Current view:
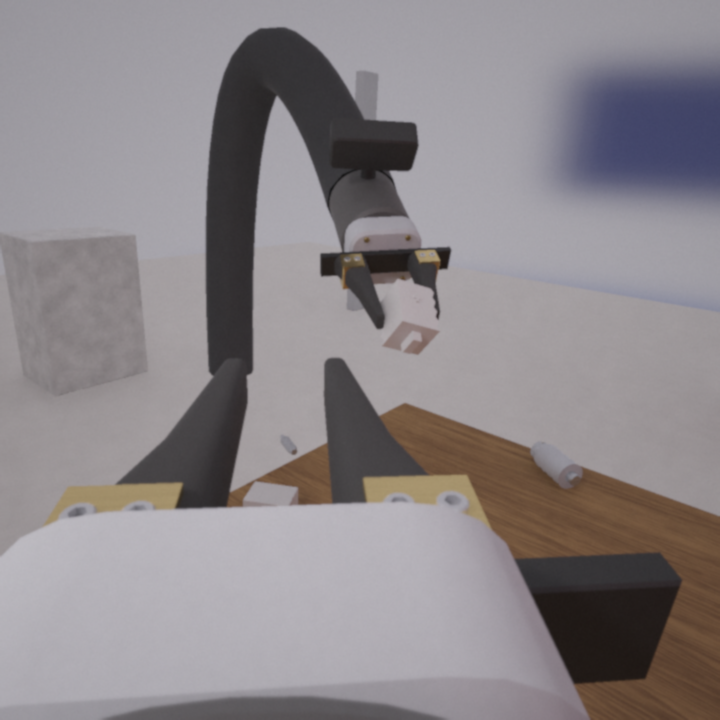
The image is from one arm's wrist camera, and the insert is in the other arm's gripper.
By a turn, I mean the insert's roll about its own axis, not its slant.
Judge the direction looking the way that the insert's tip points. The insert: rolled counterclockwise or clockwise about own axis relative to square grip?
Counterclockwise

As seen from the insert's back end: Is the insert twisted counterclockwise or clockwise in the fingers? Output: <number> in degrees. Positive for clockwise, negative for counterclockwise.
-20.3

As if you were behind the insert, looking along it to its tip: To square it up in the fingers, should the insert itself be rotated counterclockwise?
No
